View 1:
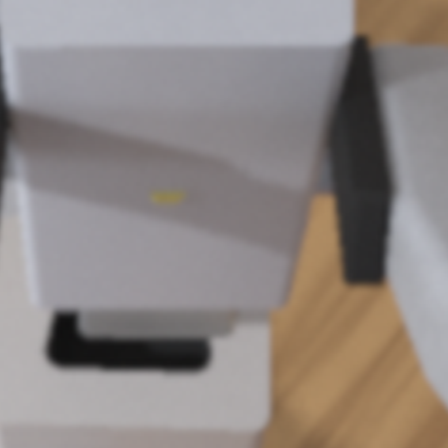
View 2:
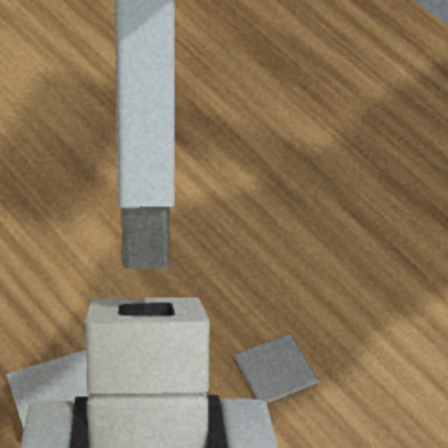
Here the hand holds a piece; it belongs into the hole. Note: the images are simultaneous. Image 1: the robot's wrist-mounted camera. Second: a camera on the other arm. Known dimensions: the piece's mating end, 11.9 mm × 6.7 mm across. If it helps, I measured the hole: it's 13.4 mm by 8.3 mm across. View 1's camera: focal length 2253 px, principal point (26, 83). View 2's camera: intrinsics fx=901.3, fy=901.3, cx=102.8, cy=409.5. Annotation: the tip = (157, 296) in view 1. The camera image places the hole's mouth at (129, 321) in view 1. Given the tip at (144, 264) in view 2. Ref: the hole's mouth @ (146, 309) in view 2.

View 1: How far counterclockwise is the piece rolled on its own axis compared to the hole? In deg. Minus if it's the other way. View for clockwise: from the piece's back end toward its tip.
2
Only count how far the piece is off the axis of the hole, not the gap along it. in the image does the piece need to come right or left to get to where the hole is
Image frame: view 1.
left
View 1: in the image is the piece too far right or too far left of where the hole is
too far right
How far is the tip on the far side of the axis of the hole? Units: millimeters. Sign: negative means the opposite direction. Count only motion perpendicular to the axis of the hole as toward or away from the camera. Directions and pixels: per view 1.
0
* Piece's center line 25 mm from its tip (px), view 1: (163, 184)
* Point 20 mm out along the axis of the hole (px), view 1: (130, 240)
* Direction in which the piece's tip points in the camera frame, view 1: [0.04, 0.39, 0.92]
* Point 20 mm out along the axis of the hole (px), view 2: (145, 169)
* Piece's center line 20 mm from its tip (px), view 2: (143, 123)
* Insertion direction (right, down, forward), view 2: [0.02, 0.96, 0.27]
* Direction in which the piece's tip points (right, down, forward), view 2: [0.02, 0.96, 0.27]
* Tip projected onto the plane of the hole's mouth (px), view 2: (144, 307)
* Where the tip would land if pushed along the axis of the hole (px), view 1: (155, 320)
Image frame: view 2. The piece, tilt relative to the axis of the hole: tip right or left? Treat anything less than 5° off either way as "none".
none
